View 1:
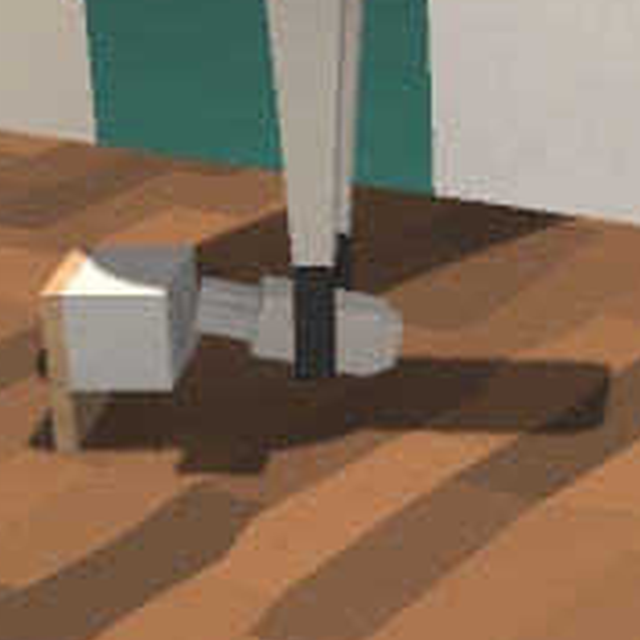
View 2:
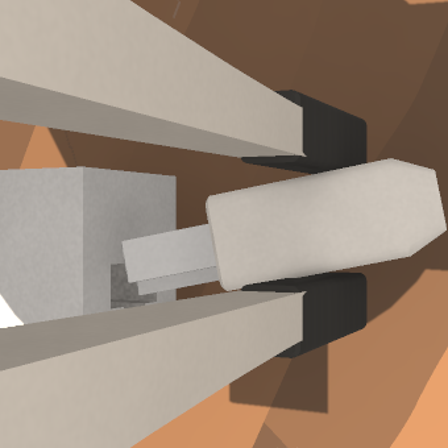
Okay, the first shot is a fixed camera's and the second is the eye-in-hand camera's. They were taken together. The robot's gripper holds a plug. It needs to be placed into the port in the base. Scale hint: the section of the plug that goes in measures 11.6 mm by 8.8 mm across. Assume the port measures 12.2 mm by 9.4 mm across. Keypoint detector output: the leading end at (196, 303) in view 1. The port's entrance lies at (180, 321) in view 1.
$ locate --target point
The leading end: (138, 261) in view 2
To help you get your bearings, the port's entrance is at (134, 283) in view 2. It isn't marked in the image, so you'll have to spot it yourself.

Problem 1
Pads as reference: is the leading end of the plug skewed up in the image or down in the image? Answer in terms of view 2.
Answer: down
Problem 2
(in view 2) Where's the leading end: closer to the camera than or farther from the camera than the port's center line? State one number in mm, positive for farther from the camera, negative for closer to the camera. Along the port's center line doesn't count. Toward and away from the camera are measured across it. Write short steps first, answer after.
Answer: View 2: leading end at (138, 261), port at (134, 283)
View 1: leading end at (196, 303), port at (180, 321)
Let g be the gap along the axis, d the offset away from view 2's camera, and s the offset downward in view 2
s ≈ -3.7 mm
In view 2 it looks 0.3 mm out along the axis: 0.79 g + 0.61 d + 0.01 s = 0.3
In view 1 it looks -4.5 mm across the axis (down is positive): 0.96 d + 0.28 s = -4.5
Solving: g = 3.2 mm, d = -3.6 mm
Final answer: -3.6
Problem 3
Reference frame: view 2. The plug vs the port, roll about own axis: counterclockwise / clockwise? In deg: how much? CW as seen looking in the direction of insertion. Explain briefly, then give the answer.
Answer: Across its leading end, its midline runs from (133, 235) to (142, 288)
Matched to the port, that would run from (133, 235) to (142, 288)
So it's rolled about 0°
Final answer: 0°
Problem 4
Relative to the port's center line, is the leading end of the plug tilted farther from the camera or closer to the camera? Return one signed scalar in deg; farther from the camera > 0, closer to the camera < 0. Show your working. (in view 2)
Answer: If it were straight, the plug would be seen about 53° from end-on
It's seen about 68° from end-on
Its back end leans 68 - 53 = 15° farther from the camera, so its leading end points closer to the camera
Final answer: -15
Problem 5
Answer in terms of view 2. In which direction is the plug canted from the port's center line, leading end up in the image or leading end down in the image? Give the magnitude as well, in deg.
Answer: 12° down
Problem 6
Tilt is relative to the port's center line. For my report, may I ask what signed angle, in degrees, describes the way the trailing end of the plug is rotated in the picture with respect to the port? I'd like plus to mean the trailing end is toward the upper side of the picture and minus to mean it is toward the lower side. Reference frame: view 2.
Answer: +12°
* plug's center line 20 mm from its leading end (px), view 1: (276, 318)
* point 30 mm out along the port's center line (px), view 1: (303, 322)
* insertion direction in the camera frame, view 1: [-0.96, -0.02, 0.29]
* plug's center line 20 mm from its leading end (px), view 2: (255, 238)
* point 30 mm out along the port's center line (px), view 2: (294, 290)
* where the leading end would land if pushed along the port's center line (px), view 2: (122, 261)
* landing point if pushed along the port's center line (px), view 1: (183, 303)
